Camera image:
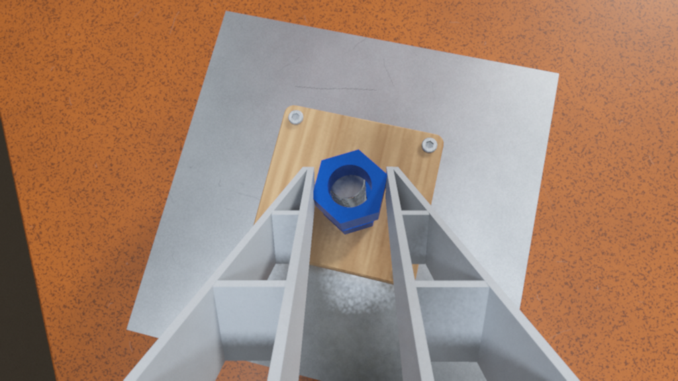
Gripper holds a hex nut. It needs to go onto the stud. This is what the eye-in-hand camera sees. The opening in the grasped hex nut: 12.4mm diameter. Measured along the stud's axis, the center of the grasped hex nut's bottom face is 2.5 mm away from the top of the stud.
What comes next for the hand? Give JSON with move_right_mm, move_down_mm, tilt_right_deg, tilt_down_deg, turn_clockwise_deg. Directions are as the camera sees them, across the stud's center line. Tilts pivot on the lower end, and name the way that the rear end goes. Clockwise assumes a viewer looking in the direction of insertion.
{"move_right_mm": -1.5, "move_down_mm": -5.2, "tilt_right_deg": 0, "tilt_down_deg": 3, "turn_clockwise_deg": 0}
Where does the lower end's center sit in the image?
(350, 194)
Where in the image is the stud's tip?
(346, 180)
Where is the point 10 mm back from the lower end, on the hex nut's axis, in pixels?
(349, 185)
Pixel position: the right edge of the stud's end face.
(364, 179)
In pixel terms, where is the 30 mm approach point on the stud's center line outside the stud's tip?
(340, 151)
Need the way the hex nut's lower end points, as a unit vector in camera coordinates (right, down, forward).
[0.05, 0.26, 0.96]
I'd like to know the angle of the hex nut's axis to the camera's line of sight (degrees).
14.8
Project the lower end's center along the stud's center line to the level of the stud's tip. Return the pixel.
(351, 196)
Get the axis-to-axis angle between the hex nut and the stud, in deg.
2.6
